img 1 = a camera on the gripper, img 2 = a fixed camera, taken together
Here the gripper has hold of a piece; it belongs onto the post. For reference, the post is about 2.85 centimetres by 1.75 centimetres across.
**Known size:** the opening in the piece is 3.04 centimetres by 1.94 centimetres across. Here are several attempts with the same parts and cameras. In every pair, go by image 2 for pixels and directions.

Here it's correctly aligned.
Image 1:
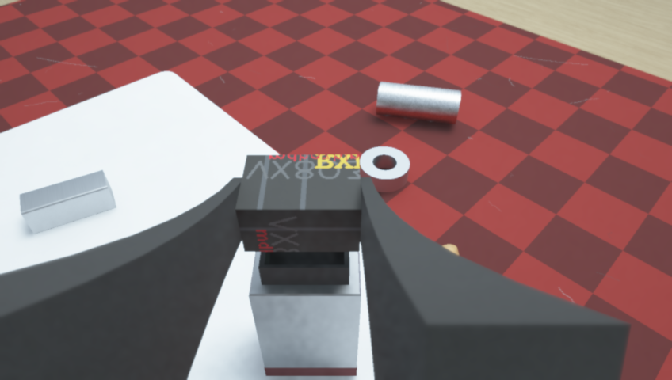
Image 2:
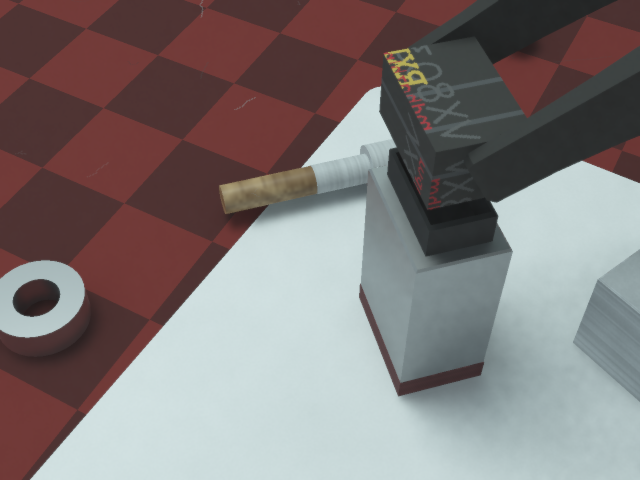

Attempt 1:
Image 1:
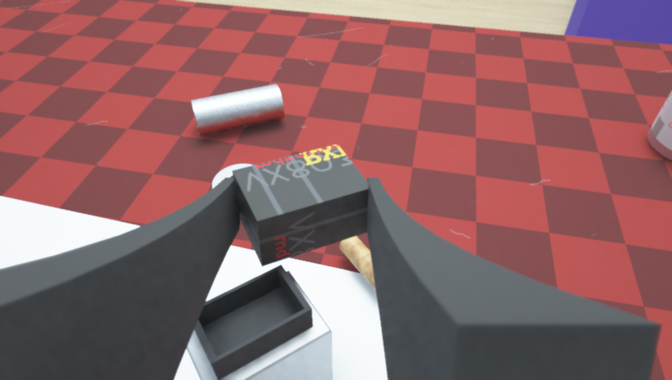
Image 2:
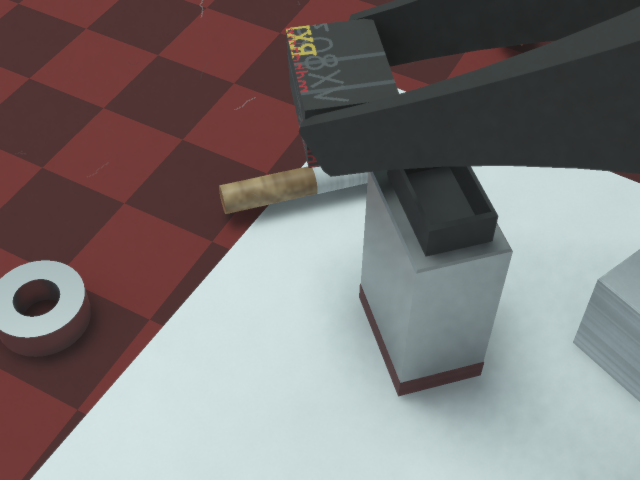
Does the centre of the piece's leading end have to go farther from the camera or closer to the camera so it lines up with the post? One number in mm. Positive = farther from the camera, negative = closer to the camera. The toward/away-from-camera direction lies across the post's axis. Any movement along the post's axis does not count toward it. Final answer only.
-17.4

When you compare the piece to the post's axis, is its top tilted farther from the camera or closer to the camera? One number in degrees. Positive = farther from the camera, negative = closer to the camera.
+3

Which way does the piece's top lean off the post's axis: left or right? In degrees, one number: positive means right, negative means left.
-3

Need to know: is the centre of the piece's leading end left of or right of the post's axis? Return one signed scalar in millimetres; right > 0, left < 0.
-26.4

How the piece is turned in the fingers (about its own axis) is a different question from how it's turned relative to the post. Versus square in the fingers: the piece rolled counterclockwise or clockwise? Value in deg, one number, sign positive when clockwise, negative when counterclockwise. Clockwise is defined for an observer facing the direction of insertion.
-26

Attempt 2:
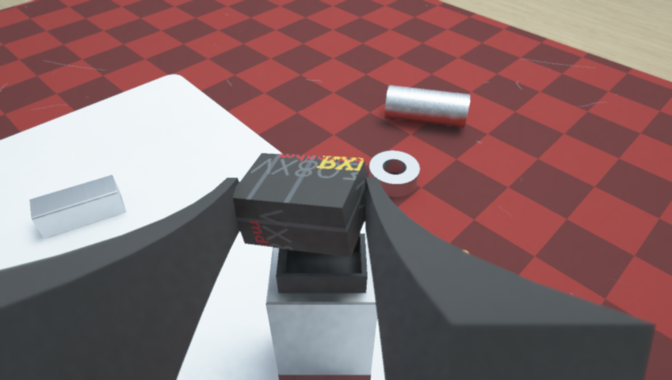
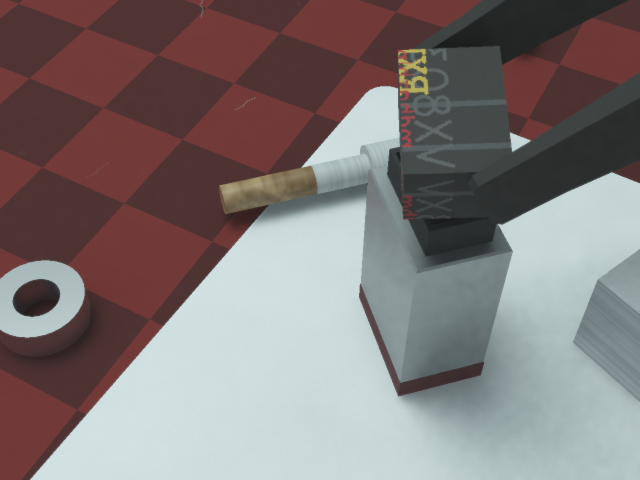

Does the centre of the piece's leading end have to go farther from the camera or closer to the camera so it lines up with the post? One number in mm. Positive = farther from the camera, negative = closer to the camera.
+4.0

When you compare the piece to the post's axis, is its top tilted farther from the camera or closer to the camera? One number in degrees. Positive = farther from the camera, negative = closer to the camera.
-10

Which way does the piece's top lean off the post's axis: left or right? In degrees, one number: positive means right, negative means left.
-2

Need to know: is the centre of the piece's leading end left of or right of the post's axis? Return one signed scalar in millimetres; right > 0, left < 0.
+0.7

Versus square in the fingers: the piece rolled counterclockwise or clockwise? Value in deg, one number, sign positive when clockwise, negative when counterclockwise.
+18

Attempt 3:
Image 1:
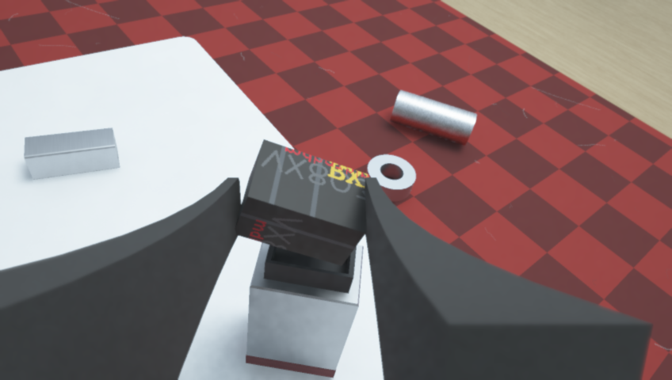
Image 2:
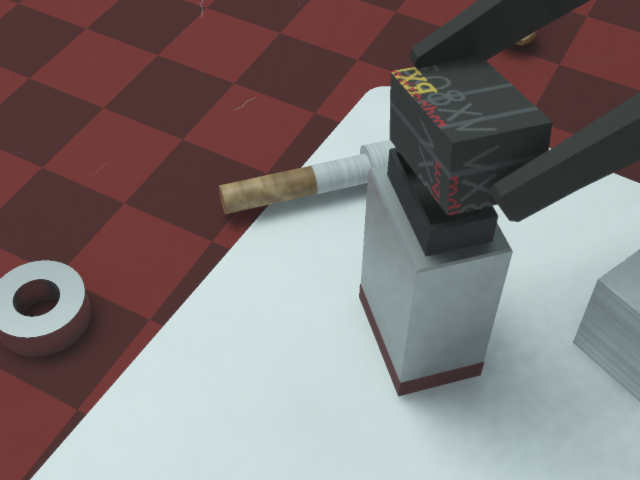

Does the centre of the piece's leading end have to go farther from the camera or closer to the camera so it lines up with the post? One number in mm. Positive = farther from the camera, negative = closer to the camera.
+6.4

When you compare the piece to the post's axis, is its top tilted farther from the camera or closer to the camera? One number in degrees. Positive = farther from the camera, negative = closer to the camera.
+12

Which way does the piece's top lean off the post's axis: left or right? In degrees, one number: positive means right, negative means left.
-5

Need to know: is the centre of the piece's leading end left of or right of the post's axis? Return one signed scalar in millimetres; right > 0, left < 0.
+4.0

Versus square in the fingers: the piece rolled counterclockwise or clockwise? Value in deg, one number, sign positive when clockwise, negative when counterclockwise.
+5

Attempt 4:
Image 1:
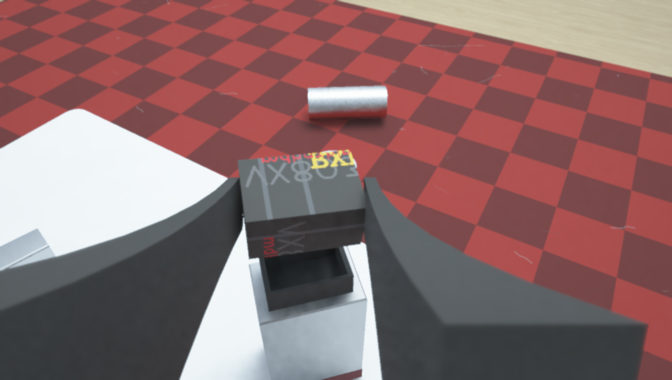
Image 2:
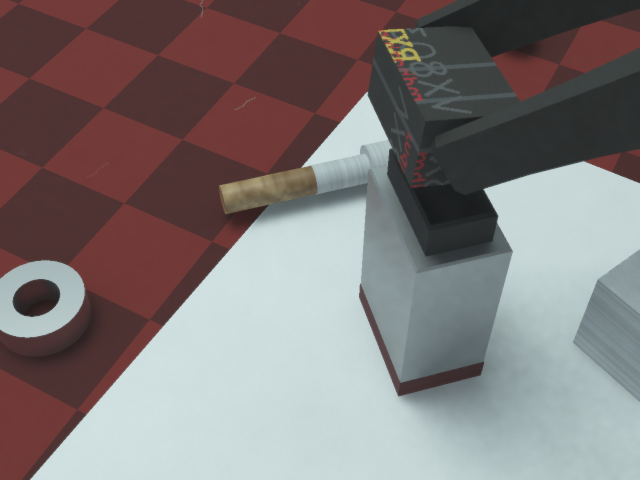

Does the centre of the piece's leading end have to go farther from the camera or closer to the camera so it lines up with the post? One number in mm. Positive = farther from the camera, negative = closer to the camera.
+1.8

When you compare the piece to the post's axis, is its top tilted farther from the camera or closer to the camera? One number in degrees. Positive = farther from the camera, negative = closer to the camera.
+6

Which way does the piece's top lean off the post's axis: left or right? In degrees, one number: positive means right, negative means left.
+4

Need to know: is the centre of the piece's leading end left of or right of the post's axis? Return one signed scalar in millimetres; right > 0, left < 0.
-3.5

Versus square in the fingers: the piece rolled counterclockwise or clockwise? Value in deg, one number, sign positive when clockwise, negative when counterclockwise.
-13
